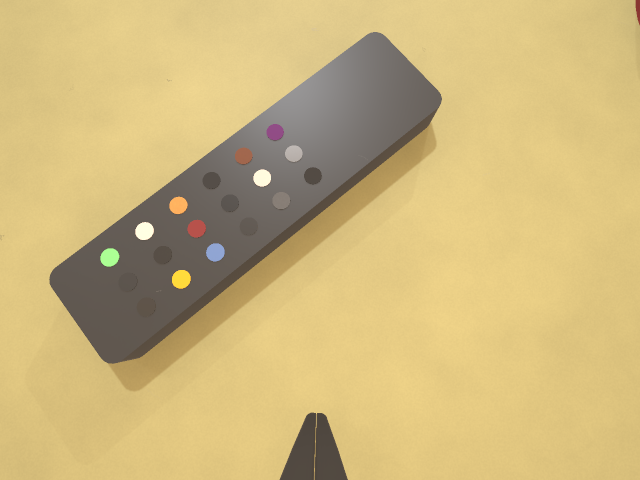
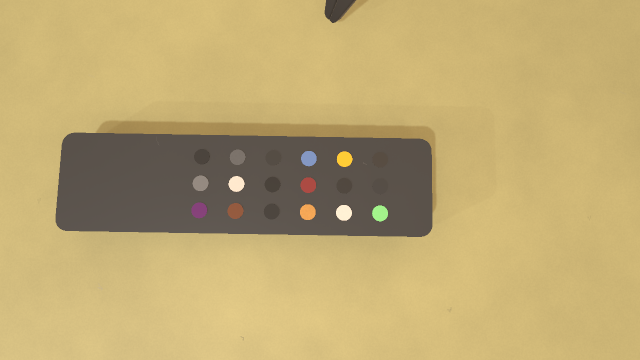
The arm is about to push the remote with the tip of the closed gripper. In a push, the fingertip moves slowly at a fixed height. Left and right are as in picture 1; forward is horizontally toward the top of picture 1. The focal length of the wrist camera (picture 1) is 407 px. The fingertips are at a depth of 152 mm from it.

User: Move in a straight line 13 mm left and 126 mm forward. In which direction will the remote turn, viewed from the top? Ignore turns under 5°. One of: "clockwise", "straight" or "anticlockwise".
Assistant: anticlockwise
